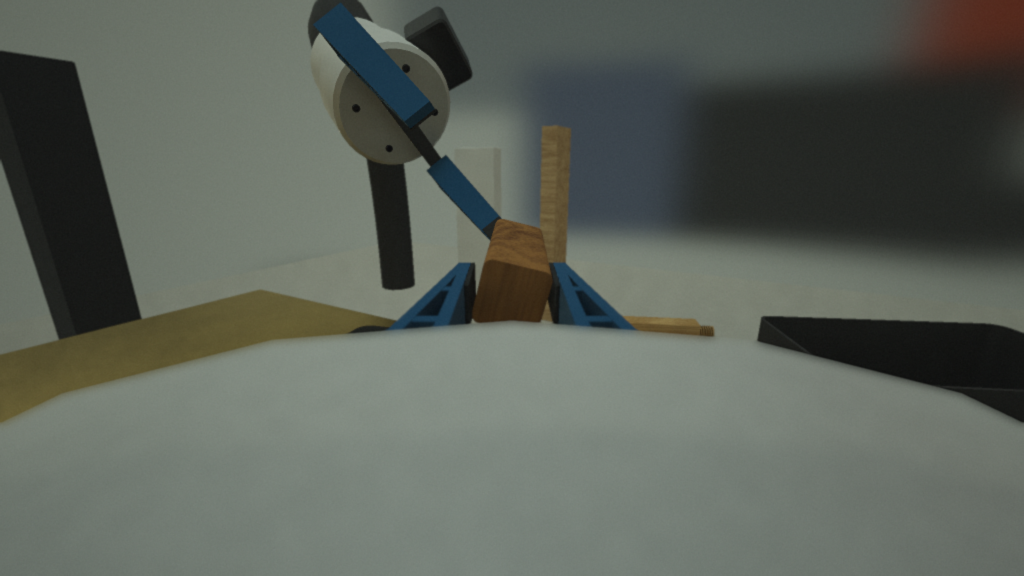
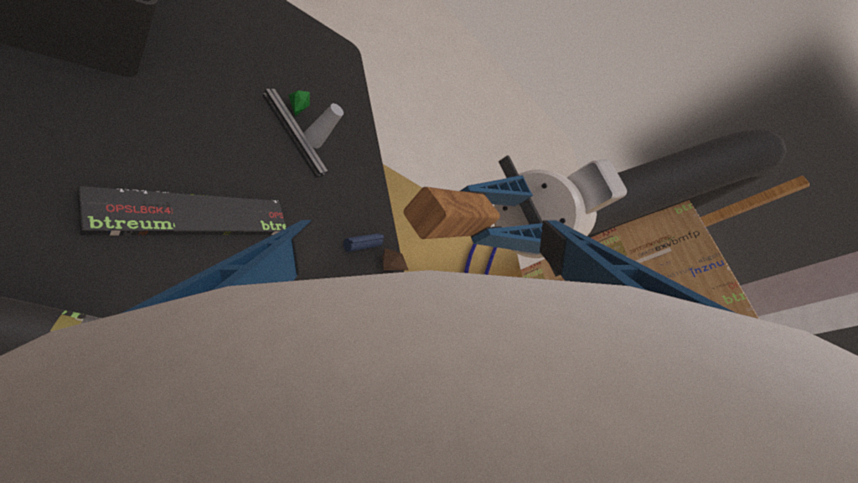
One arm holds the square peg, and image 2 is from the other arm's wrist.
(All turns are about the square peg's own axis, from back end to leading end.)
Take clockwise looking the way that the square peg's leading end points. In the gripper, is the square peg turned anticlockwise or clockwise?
Clockwise
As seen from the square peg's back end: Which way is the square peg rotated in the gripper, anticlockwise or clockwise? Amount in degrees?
14 degrees clockwise
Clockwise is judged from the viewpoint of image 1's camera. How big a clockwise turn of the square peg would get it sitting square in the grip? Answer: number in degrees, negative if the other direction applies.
-14
